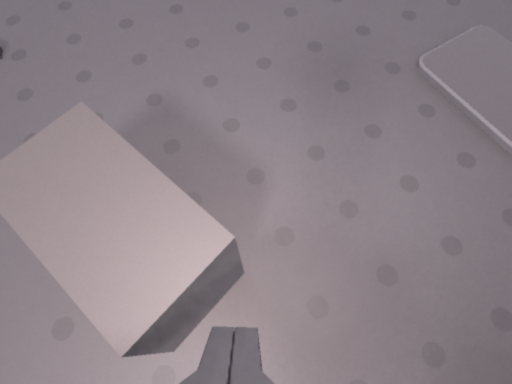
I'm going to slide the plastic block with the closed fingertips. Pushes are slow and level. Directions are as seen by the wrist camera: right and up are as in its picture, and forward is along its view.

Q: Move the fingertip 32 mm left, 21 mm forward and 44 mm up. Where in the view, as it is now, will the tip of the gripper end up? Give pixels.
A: (163, 220)

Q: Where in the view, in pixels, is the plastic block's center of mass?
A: (130, 234)

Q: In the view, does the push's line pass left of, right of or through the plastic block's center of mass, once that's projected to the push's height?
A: Right of it

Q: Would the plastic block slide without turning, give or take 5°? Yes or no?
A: No

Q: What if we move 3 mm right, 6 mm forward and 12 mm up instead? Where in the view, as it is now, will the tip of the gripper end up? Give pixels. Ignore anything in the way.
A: (245, 308)

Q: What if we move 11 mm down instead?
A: (235, 376)
